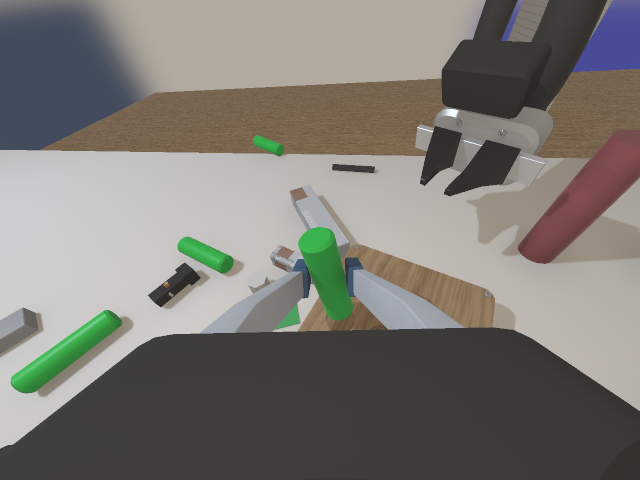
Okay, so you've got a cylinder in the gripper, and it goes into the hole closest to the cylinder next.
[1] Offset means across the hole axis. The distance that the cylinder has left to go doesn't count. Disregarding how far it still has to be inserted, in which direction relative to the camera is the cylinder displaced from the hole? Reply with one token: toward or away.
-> away
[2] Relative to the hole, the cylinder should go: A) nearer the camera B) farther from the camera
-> A
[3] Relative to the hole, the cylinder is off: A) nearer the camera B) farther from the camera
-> B
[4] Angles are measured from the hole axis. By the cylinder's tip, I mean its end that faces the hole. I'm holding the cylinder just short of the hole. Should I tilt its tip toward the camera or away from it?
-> Away from the camera.
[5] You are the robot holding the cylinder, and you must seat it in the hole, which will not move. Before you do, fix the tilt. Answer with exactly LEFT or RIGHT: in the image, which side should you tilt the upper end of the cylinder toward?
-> RIGHT
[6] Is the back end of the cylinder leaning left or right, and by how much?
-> Left, 8°
